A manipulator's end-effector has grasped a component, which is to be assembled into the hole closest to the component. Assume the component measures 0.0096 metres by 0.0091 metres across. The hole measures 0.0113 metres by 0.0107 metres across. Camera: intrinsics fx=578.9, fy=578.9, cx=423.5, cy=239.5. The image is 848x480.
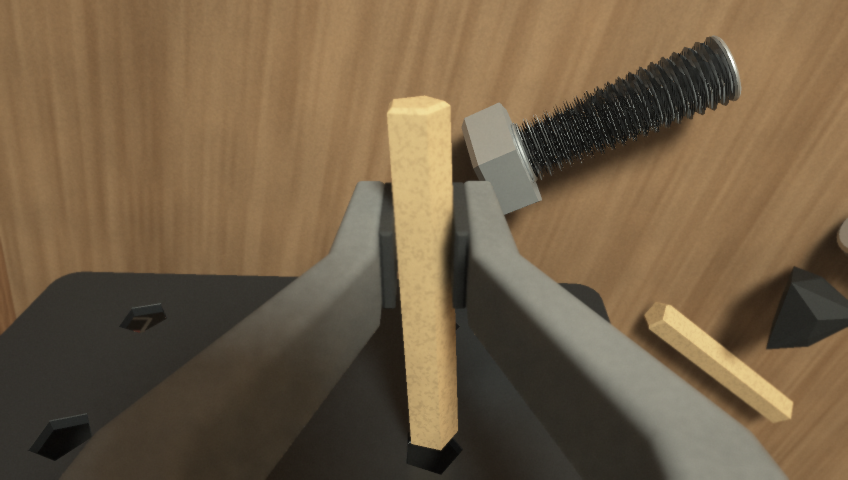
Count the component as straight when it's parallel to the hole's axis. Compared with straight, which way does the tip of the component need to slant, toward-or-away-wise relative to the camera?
Away from the camera
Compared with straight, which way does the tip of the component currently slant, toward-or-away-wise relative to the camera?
Toward the camera
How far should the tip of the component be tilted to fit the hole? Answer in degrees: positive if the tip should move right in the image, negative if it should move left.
-3°
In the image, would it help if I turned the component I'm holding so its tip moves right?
No
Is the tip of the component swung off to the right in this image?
Yes.
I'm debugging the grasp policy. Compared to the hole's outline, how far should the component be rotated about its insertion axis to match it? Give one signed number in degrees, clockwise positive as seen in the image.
2°
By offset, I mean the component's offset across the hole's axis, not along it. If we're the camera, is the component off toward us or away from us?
away from us
